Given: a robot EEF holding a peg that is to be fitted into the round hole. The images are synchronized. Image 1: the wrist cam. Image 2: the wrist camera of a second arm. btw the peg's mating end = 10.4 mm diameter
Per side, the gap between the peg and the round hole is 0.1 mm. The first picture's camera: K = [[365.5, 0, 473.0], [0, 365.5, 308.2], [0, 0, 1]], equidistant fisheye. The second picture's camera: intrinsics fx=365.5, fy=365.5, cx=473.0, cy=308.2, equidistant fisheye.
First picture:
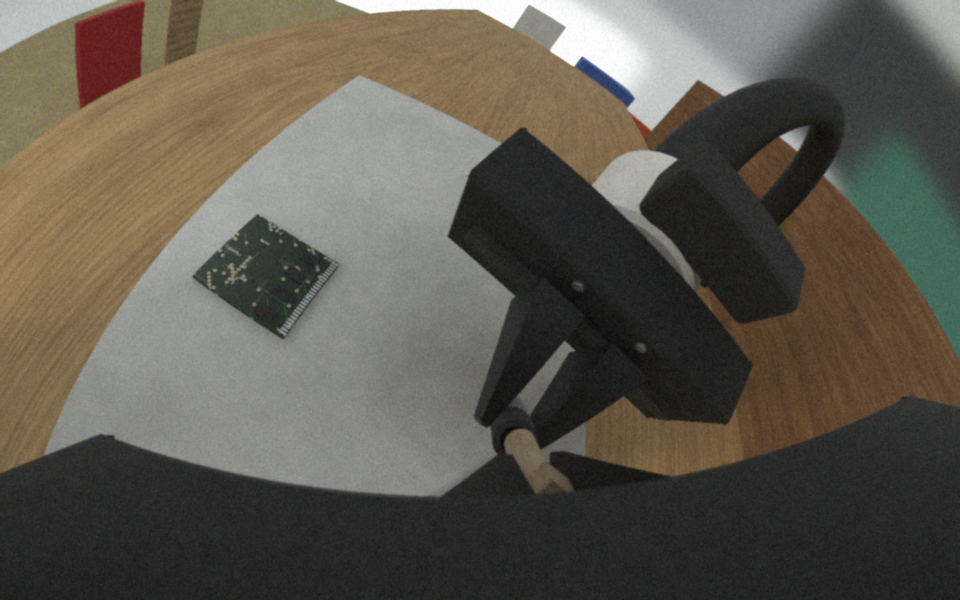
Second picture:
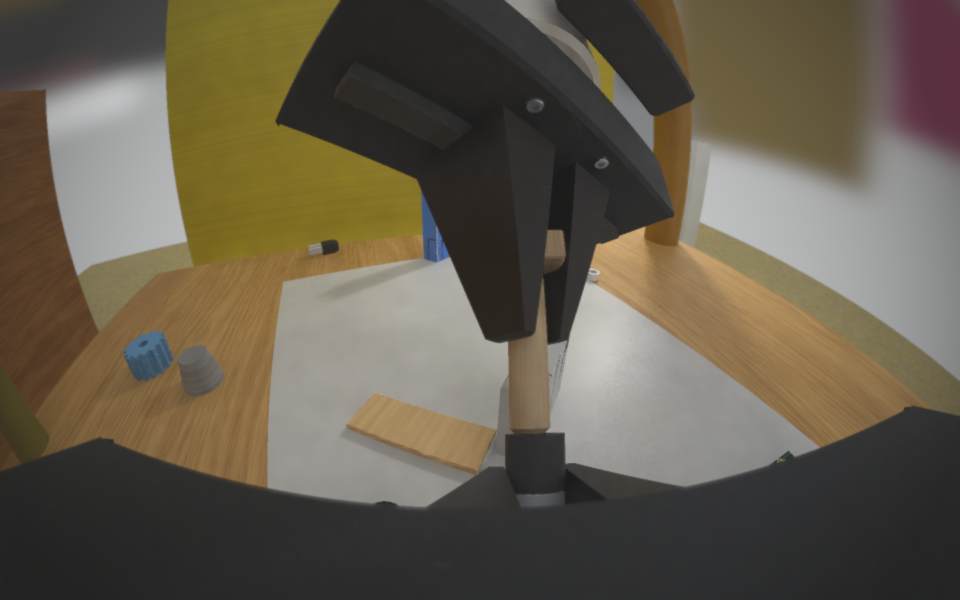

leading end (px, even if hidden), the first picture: [519, 441]
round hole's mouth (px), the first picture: [514, 440]
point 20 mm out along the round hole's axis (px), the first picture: [521, 466]
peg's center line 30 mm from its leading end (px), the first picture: [533, 484]
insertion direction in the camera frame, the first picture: [0.01, -0.03, 1.00]
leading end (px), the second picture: [530, 433]
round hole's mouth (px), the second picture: [535, 433]
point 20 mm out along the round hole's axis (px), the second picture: [533, 358]
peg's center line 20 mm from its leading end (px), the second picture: [528, 356]
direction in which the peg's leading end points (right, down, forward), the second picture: [0.00, 0.96, -0.29]
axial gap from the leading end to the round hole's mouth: 0.2 mm
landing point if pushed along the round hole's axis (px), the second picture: [530, 434]
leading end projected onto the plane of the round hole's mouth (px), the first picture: [519, 441]
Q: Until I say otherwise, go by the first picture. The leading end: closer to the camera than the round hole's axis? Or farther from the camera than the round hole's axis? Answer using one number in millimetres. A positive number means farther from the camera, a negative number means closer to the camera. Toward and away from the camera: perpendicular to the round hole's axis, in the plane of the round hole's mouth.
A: +0.8
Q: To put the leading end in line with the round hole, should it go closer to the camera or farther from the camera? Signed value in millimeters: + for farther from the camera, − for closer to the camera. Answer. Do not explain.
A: -0.8
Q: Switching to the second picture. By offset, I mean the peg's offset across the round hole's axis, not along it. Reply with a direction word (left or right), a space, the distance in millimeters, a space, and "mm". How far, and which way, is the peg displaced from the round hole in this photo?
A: left 1.3 mm
